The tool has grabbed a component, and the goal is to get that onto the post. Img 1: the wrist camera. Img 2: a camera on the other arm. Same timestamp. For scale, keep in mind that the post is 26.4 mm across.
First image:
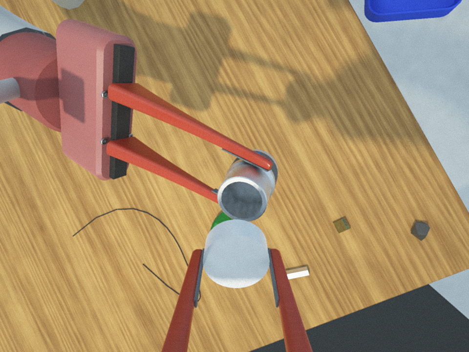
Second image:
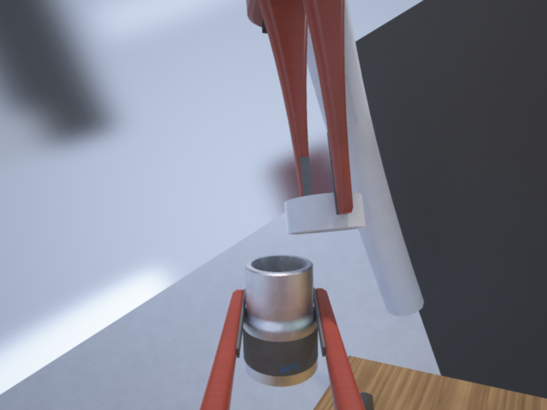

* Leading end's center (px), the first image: [236, 245]
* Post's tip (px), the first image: [241, 200]
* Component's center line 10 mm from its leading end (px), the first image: [236, 258]
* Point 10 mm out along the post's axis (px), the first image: [236, 210]
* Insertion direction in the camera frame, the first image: [0.25, -0.40, 0.88]
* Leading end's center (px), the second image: [325, 231]
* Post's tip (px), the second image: [278, 263]
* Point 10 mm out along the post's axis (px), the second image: [278, 237]
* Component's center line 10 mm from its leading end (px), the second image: [323, 206]
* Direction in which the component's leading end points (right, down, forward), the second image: [0.09, 0.99, -0.13]
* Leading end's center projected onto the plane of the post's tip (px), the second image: [325, 258]
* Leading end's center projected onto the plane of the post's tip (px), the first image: [241, 232]
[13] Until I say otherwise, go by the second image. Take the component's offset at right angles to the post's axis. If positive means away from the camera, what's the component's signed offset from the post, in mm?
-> +6 mm
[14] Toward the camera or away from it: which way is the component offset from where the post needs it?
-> Away
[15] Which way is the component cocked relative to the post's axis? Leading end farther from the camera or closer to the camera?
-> Closer
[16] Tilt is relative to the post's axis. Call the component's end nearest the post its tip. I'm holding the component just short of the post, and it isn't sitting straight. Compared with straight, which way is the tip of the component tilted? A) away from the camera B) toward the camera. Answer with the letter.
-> B
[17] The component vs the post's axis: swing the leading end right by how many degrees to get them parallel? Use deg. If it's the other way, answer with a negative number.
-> -5
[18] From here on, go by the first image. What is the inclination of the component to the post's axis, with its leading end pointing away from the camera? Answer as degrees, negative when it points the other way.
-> 5
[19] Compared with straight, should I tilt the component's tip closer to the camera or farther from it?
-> Closer to the camera.
